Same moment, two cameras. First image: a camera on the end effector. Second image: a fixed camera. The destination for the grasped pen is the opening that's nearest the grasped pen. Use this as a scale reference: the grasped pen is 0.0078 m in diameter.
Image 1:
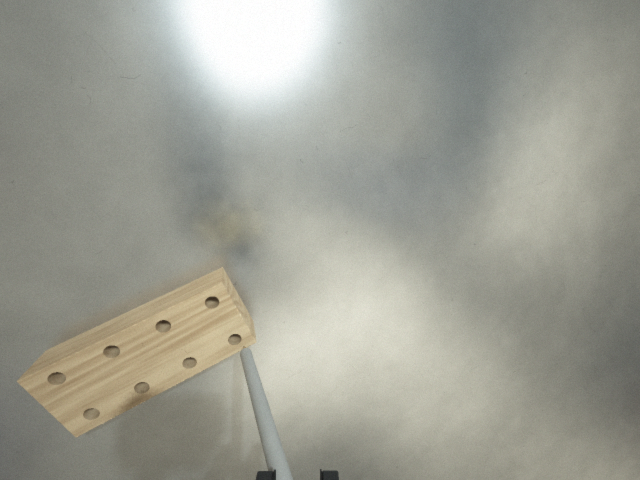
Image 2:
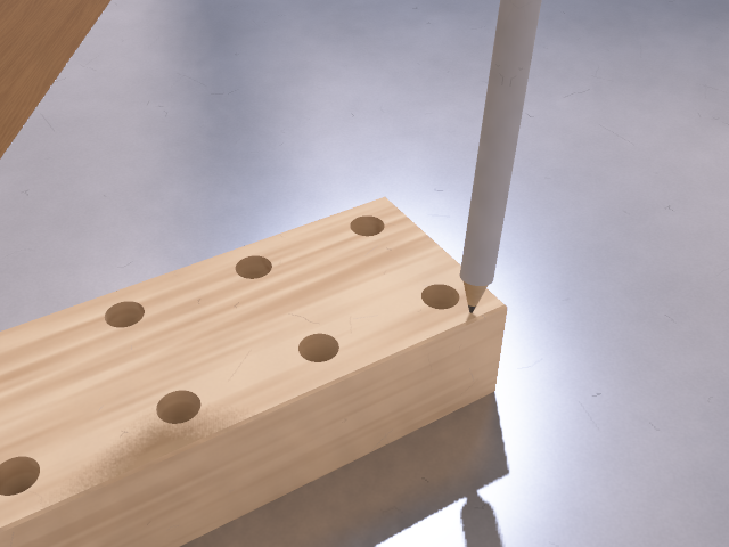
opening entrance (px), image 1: (234, 339)
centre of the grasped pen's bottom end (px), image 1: (243, 346)
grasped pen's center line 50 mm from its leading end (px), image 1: (255, 388)
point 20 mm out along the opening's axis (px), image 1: (235, 357)
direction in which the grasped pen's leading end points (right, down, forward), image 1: [-0.37, -0.11, 0.92]
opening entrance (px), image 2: (440, 296)
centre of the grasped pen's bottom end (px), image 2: (471, 312)
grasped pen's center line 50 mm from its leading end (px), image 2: (503, 108)
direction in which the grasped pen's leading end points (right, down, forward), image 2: [-0.07, 0.85, 0.51]
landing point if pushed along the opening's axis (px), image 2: (471, 312)
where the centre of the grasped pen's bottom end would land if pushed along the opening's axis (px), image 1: (243, 346)
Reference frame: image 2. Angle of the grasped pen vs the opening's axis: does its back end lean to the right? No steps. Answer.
yes
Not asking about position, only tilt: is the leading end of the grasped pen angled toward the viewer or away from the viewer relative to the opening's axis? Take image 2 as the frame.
toward
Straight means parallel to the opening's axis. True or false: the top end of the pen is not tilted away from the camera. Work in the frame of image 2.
False
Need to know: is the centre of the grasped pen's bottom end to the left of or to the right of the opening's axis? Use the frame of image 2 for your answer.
right
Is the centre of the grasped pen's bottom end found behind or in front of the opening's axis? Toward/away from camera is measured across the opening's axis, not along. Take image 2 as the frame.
in front
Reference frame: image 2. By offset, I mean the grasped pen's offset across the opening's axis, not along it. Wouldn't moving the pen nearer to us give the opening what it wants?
No
